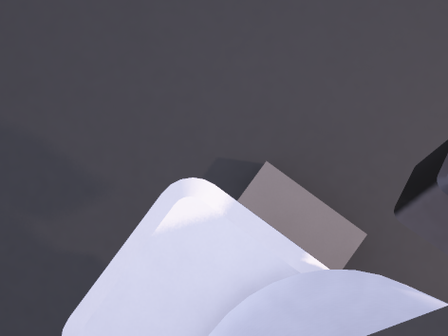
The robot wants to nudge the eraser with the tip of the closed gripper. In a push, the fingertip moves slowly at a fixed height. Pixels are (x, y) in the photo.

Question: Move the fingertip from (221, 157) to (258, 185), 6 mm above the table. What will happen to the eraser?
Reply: It slides along with almost no turn.
